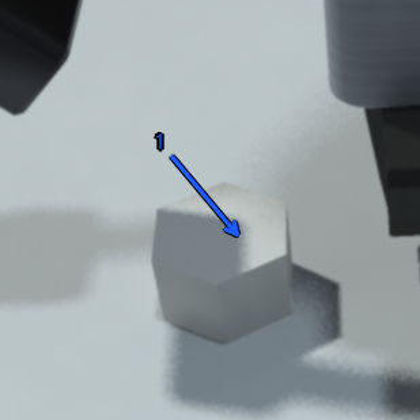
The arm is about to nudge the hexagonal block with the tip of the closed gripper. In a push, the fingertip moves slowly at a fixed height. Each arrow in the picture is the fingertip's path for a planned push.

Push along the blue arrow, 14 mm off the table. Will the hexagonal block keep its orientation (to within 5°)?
No.
